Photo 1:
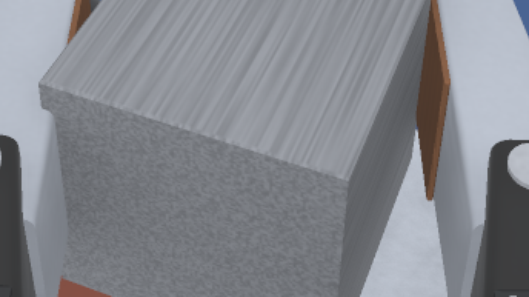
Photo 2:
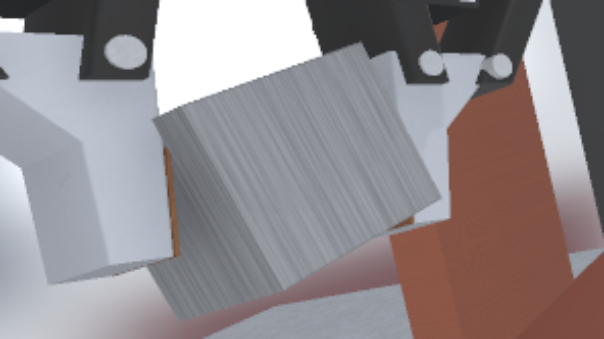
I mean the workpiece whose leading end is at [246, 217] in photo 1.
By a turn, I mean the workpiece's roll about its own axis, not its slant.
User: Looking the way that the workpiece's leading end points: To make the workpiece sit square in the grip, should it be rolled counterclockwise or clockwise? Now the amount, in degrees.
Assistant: Counterclockwise, 21 degrees
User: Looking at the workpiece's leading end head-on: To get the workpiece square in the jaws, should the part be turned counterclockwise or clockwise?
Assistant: Clockwise
